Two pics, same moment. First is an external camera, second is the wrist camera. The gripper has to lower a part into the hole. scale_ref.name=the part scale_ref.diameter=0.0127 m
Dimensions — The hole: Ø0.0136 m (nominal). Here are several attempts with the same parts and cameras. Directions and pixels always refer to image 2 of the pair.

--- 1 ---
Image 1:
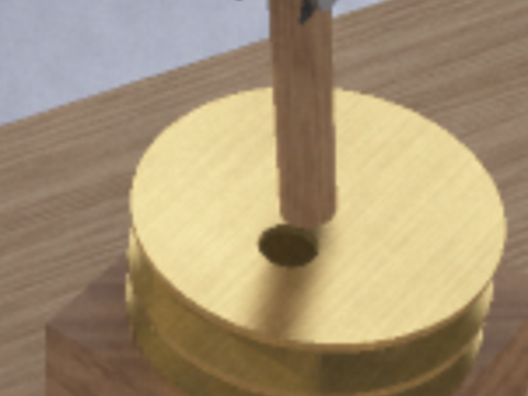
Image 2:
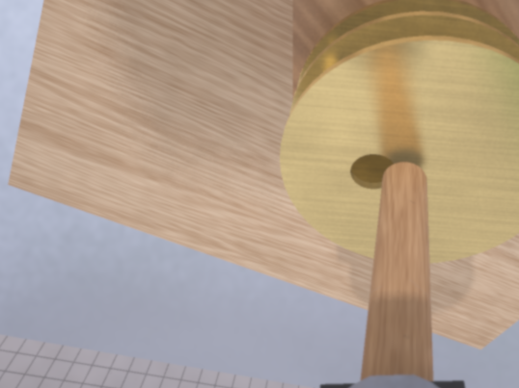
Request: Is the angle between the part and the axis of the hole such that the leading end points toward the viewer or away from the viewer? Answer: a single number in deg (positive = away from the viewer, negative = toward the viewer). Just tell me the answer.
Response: 6
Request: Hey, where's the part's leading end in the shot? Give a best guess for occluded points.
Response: (404, 178)
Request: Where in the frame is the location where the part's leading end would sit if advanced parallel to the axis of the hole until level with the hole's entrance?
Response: (404, 171)

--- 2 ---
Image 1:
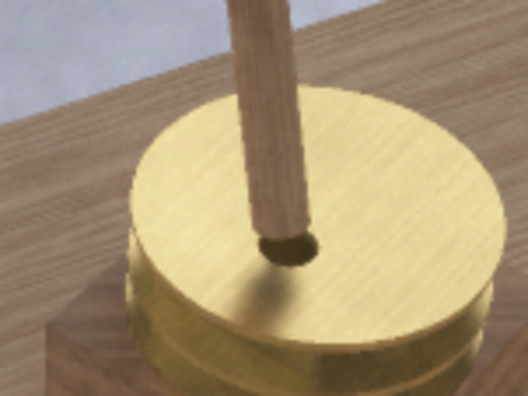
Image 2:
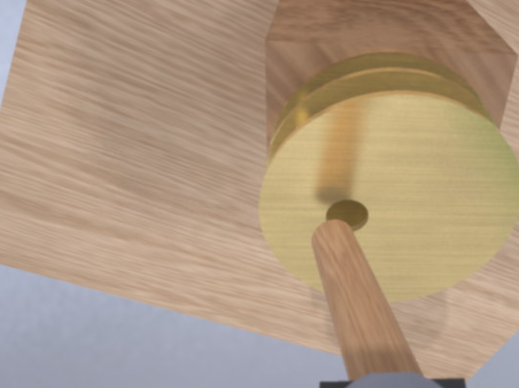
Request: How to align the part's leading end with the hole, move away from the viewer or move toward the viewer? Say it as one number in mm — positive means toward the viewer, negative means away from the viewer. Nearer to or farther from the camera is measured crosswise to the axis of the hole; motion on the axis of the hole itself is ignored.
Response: 0.2
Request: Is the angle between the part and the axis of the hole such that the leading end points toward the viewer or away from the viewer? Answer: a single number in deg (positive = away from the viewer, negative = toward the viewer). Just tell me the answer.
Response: 18
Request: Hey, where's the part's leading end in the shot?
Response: (332, 238)
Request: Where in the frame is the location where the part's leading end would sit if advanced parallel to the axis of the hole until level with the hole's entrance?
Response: (332, 217)

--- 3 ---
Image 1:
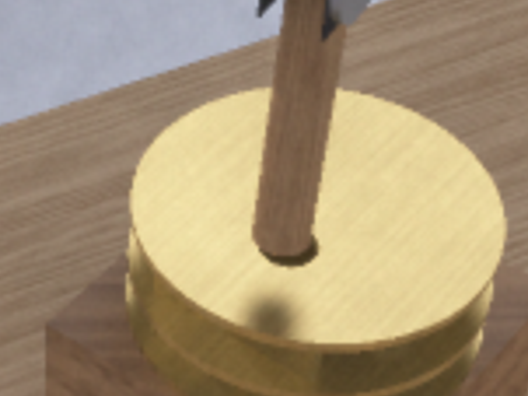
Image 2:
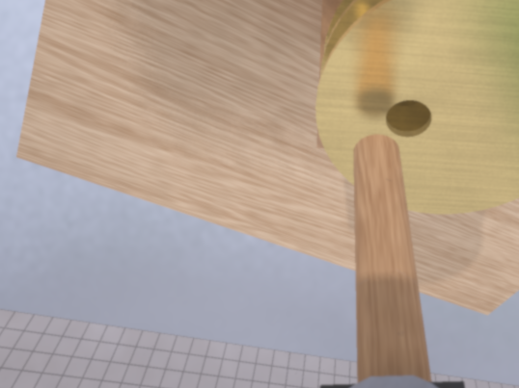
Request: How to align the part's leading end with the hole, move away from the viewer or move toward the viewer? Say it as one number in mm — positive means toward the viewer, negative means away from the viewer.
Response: 1.5
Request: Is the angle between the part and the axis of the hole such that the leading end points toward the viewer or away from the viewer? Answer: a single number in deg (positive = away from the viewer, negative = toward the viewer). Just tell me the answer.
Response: -1
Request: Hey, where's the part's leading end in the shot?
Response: (376, 149)
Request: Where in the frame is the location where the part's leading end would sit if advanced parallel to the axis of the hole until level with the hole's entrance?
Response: (375, 125)

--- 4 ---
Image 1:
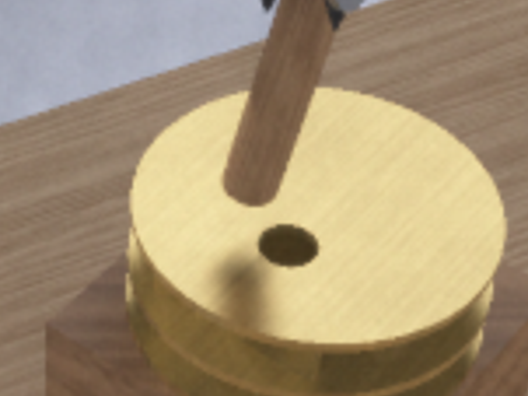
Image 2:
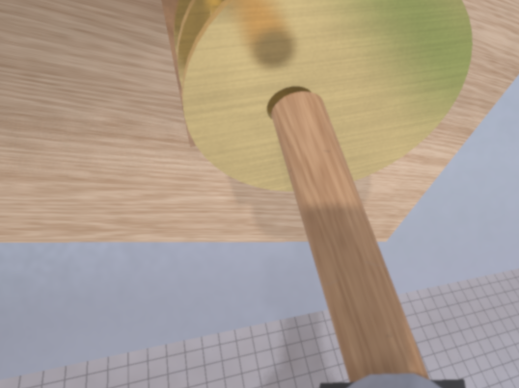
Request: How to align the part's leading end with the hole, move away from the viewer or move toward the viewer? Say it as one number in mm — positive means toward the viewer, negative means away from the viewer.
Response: -10.7
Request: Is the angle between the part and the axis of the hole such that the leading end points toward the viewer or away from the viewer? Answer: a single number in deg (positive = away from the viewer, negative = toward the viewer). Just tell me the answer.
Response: -10
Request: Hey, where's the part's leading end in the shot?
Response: (296, 106)
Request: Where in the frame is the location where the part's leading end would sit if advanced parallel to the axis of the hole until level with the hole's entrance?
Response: (284, 75)
